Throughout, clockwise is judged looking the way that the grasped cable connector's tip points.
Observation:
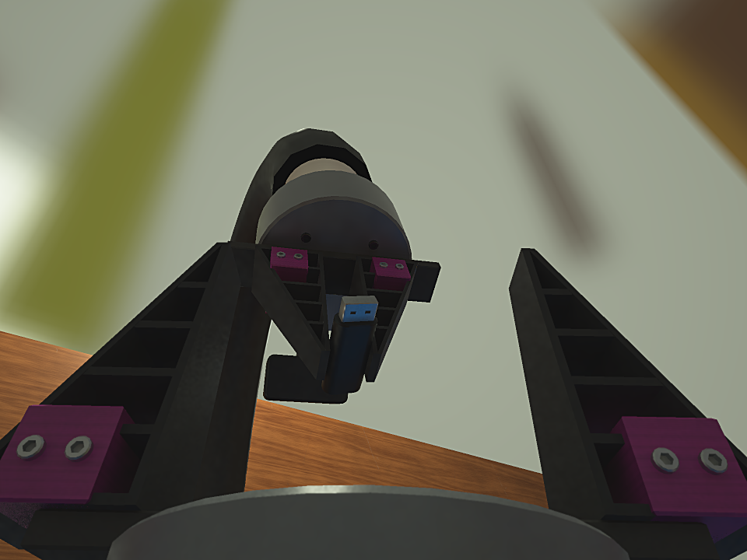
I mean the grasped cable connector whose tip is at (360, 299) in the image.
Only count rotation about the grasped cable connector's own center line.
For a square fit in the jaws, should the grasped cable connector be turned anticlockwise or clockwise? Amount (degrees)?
Anticlockwise, 10.9°
